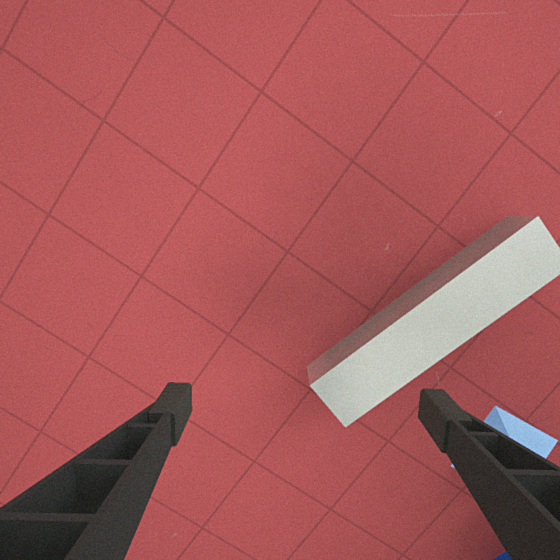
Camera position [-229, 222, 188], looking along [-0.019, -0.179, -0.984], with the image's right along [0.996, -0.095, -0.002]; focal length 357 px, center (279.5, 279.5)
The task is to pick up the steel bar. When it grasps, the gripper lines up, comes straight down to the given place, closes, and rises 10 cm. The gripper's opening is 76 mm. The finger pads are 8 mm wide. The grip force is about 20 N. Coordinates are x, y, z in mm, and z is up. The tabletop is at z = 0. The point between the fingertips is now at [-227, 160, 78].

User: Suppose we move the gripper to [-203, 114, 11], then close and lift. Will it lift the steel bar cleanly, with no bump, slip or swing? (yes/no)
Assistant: no

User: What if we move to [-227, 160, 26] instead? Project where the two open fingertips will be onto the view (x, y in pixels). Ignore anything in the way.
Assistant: [218, 343] and [377, 347]

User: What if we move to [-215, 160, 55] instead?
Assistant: [234, 367] and [426, 372]
